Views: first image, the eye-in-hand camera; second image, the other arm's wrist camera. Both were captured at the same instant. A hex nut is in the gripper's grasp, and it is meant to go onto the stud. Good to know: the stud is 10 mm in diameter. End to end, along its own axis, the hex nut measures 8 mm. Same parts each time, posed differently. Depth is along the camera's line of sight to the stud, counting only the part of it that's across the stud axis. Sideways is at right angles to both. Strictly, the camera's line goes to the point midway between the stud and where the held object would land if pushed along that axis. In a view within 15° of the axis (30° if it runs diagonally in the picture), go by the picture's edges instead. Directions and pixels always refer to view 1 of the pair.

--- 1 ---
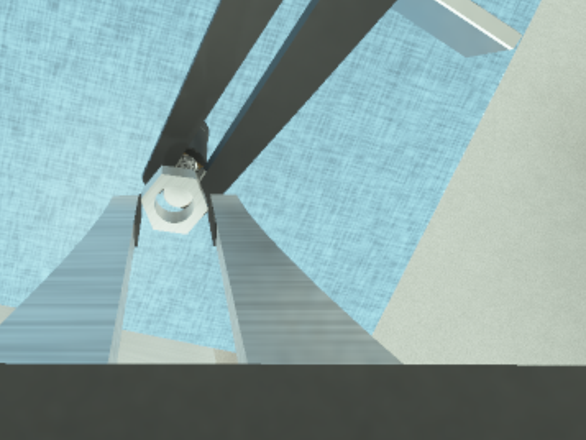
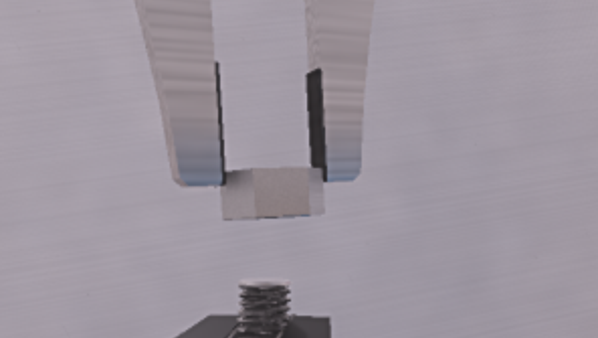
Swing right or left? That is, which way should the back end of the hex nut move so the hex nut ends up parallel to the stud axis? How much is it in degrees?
Left, 5.0°
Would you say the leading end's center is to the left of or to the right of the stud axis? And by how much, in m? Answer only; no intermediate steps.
Left, 0.001 m
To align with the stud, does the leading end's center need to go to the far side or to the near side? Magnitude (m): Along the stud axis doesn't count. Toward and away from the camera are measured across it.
Far side, 0.003 m
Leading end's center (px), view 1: [174, 194]
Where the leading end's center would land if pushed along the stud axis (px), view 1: [177, 181]

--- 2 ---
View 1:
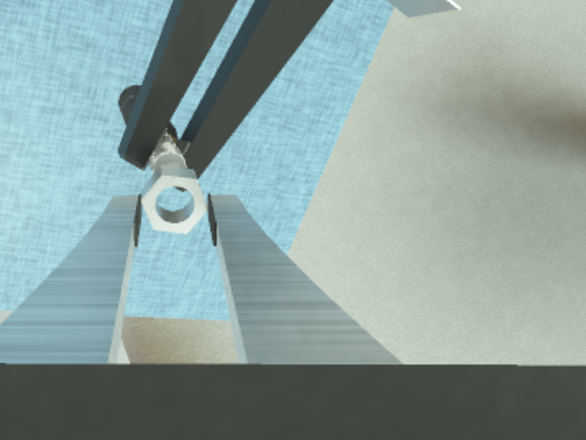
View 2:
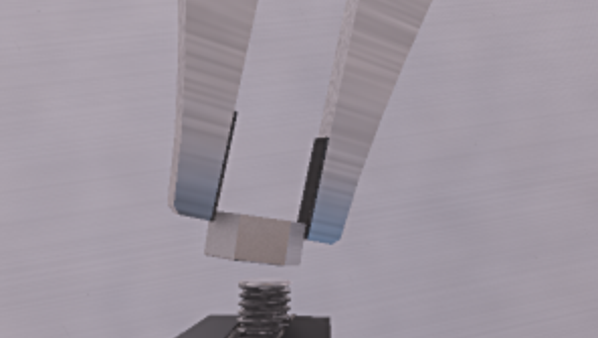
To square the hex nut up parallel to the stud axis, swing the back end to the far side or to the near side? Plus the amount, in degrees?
Far side, 3.2°
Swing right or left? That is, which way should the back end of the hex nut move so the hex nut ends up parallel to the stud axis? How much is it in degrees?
Right, 5.8°
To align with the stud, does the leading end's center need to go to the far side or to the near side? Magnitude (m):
Near side, 0.006 m
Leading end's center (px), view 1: [172, 193]
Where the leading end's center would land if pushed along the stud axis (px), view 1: [171, 189]

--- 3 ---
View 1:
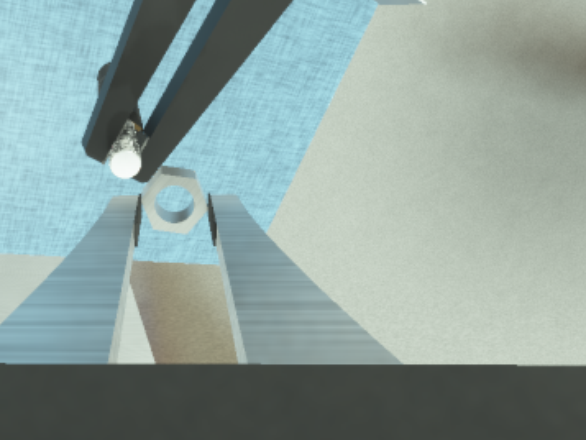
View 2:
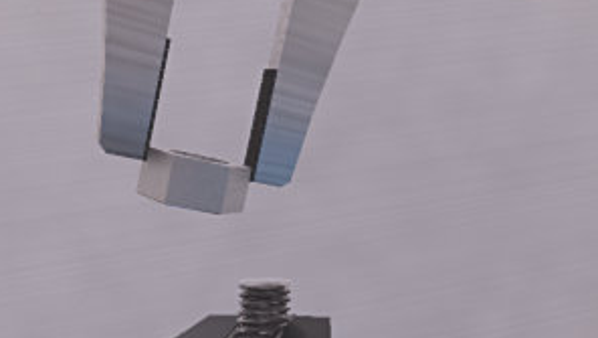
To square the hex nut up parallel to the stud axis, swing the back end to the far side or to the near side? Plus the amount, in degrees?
Far side, 11.3°
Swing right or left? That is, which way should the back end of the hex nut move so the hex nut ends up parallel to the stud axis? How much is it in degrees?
Right, 5.8°
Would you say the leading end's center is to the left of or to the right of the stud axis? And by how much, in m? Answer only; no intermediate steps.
Right, 0.012 m
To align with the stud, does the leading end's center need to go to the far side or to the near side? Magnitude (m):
Near side, 0.005 m
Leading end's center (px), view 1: [174, 194]
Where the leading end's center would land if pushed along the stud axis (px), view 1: [167, 172]

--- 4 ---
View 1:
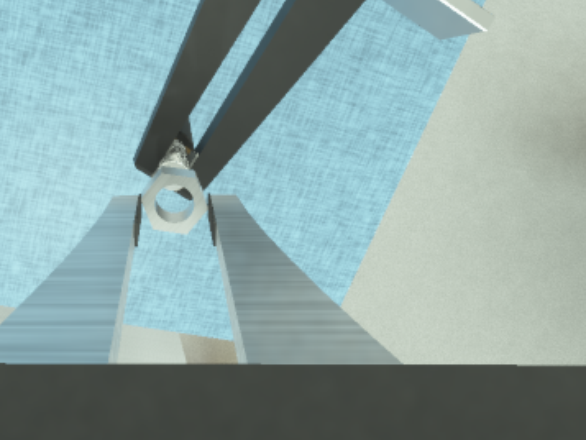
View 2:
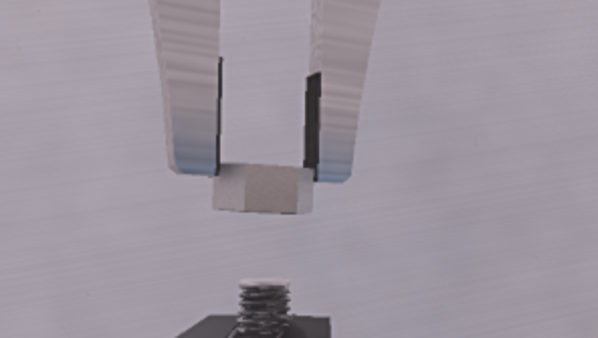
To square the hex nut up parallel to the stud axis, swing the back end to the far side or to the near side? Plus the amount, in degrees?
Far side, 2.6°
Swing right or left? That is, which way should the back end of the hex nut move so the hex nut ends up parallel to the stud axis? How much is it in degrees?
Right, 0.2°
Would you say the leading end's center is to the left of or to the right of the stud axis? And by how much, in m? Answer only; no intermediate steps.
0.000 m
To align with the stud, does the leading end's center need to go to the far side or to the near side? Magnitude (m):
Near side, 0.002 m
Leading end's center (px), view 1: [174, 194]
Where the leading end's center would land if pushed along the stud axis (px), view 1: [174, 180]

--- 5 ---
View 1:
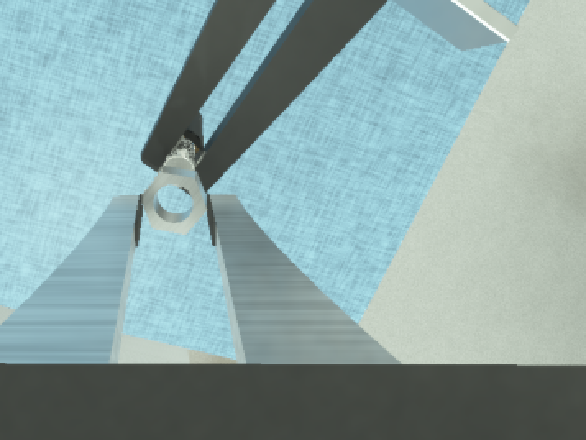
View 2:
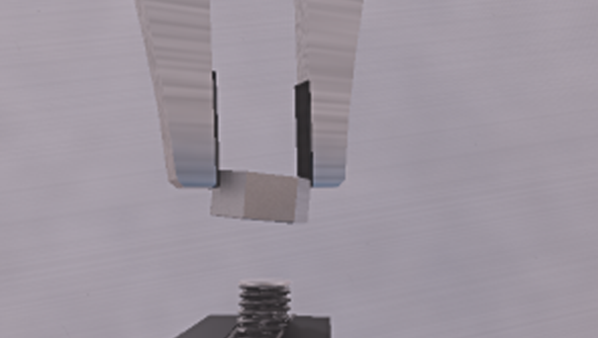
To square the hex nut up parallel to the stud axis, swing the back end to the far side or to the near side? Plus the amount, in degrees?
Far side, 1.8°
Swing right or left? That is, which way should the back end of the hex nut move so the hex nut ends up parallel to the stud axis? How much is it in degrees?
Right, 3.3°
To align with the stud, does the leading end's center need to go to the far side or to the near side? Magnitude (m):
Near side, 0.004 m
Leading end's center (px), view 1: [176, 195]
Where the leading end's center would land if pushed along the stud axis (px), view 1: [177, 184]

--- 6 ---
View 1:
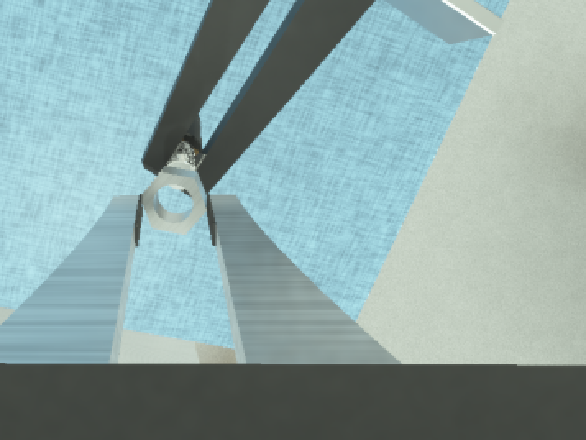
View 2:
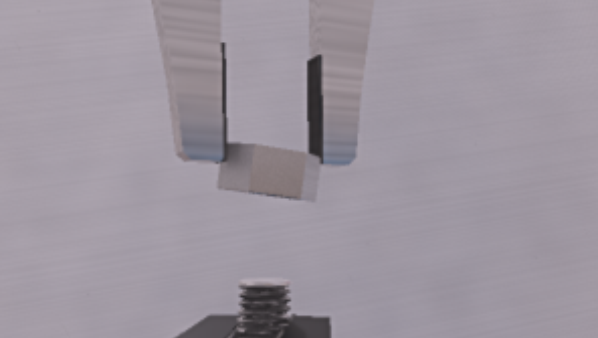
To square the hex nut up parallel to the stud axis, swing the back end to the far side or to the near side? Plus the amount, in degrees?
Far side, 2.5°
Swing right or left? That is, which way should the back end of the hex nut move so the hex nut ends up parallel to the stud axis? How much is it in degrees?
Right, 5.4°
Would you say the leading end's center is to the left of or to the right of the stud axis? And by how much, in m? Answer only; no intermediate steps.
0.000 m
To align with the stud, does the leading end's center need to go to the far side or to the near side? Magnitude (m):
Near side, 0.001 m
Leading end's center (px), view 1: [176, 195]
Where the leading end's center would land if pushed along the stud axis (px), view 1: [178, 179]
